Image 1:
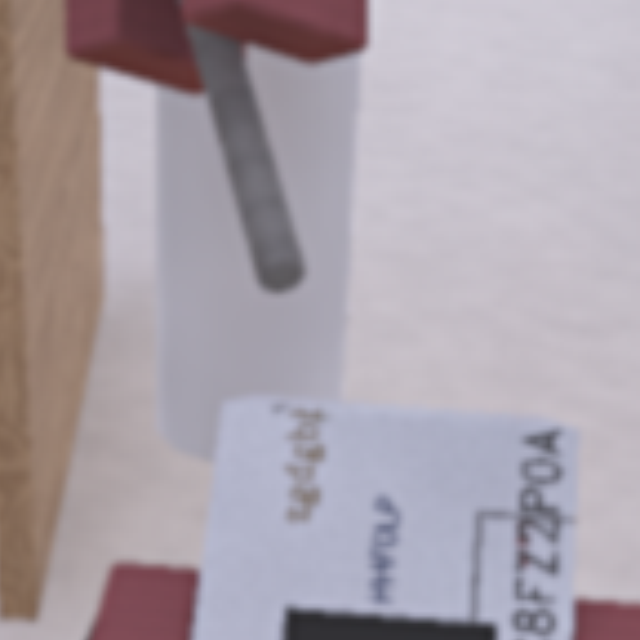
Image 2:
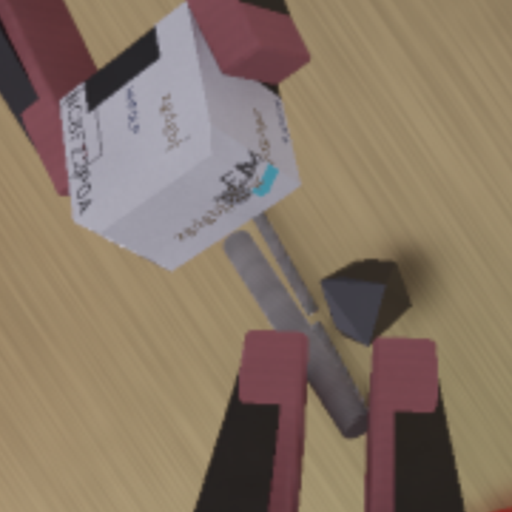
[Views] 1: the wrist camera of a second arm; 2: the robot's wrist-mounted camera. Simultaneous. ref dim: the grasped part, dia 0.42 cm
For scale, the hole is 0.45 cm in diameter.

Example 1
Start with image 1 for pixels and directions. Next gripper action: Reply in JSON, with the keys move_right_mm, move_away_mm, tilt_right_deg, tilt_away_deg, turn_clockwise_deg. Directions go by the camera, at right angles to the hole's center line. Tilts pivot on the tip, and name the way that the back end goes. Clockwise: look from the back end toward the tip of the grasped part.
{"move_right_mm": 3.5, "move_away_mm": 6.4, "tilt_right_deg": 18, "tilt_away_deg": -5, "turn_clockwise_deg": 0}
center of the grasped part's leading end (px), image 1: (282, 278)
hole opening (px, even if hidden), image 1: (305, 461)
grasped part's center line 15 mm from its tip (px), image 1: (244, 145)
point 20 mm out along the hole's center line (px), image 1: (325, 264)
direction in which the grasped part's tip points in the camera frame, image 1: [0.23, 0.87, -0.44]
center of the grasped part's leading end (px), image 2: (235, 241)
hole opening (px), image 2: (236, 195)
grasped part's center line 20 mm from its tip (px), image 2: (301, 341)
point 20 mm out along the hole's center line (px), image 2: (258, 309)
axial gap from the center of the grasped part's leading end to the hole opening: 1.32 cm
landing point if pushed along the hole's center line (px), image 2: (221, 165)
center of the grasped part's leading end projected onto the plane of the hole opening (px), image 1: (267, 414)
